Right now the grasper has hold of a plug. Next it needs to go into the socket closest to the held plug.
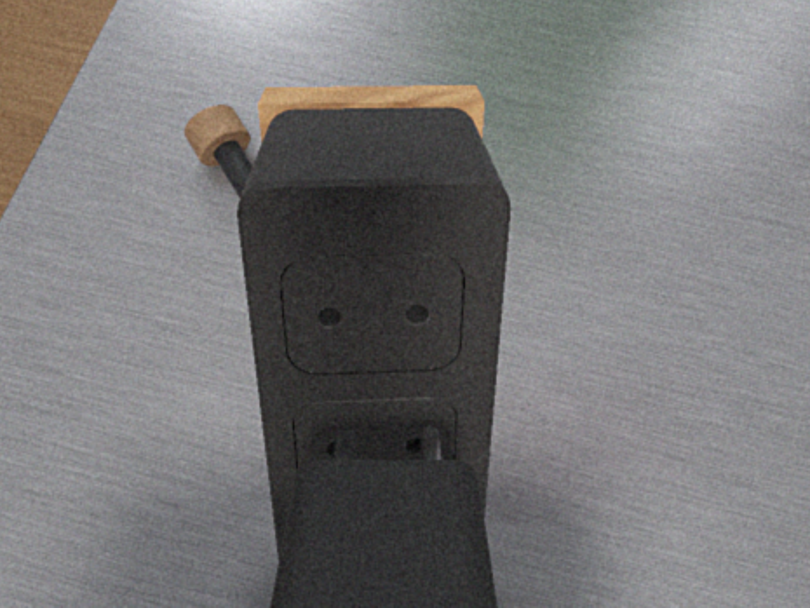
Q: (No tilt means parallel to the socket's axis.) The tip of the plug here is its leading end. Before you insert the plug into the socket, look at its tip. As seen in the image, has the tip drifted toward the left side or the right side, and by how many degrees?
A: The right side, 3 degrees
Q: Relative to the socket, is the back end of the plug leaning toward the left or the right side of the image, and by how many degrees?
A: Toward the left side, 3 degrees
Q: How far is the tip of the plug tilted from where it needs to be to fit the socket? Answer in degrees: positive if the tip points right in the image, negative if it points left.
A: +3°
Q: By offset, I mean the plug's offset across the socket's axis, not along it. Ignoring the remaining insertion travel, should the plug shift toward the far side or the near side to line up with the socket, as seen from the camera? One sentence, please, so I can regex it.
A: It should shift toward the far side.
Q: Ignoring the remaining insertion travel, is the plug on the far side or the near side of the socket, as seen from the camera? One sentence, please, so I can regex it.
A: It is on the near side.
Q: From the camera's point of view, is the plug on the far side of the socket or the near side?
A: The near side
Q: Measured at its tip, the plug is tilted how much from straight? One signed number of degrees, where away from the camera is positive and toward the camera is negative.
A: +4°
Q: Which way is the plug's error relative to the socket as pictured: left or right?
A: Right
